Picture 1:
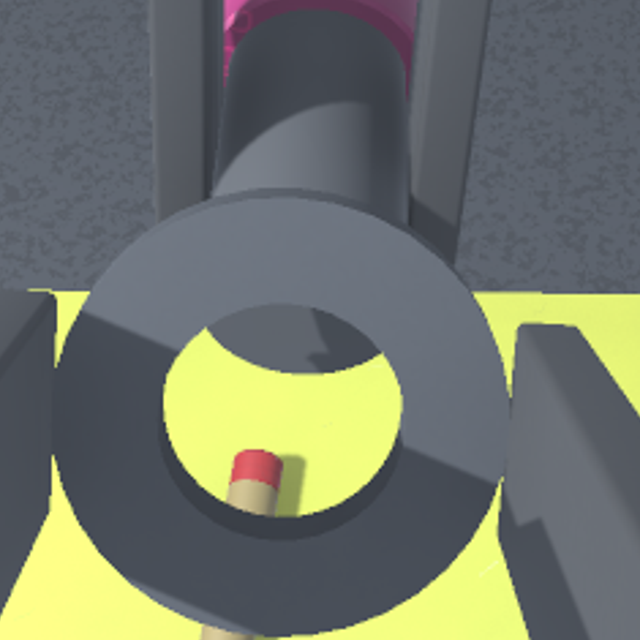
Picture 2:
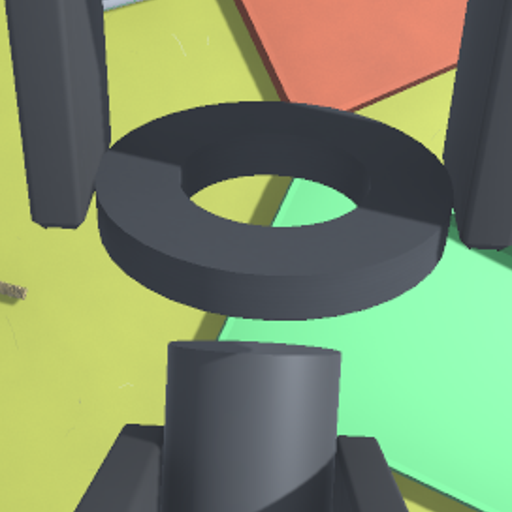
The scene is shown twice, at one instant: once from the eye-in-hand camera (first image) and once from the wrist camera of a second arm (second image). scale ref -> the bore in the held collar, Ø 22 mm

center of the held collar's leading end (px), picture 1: (282, 404)
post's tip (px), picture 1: (302, 306)
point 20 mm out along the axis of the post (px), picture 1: (292, 466)
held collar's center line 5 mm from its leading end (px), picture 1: (281, 421)
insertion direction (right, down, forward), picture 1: [0.02, -0.71, 0.71]
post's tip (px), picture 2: (254, 347)
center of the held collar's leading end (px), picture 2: (272, 220)
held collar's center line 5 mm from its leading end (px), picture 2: (274, 182)
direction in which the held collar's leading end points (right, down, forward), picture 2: [-0.03, 0.78, 0.63]
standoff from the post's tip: 15 mm
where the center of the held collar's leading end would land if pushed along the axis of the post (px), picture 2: (265, 349)
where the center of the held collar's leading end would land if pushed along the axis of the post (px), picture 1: (291, 284)
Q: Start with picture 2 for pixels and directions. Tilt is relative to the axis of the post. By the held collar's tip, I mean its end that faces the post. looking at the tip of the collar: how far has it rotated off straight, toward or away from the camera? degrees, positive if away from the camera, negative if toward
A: +34°
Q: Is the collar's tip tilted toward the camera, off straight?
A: No.
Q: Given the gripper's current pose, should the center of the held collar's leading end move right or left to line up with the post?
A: left
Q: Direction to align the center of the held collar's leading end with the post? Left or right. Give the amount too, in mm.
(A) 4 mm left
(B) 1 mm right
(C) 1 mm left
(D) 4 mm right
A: C
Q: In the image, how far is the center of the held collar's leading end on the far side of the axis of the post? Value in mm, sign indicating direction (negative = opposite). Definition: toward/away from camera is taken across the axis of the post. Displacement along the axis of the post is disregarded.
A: -3
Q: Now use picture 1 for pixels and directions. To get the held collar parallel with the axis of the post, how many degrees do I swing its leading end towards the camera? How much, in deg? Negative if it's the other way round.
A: +34
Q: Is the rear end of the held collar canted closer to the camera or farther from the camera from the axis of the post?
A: closer
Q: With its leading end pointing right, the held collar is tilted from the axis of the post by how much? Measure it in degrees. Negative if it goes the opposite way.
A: 0
